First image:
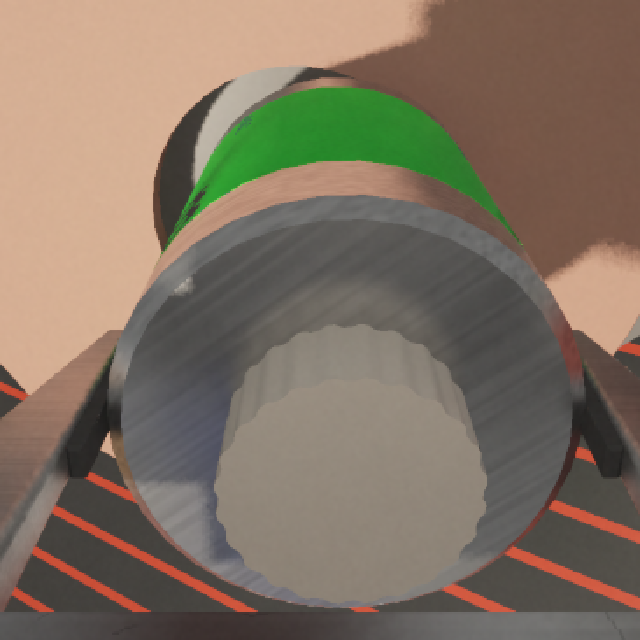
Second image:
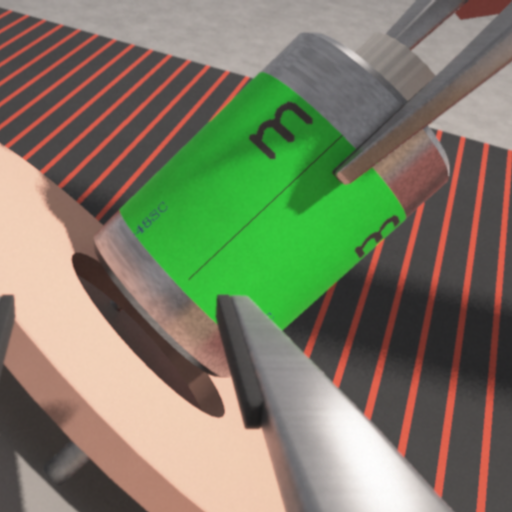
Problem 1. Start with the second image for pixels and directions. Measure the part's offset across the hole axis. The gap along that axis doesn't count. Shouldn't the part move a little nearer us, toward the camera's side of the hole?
Yes

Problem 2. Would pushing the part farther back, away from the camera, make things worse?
Yes

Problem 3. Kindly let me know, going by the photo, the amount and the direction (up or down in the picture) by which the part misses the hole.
Up, 3 mm

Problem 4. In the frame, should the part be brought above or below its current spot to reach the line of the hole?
Below

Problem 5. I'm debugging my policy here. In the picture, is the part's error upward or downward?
Upward
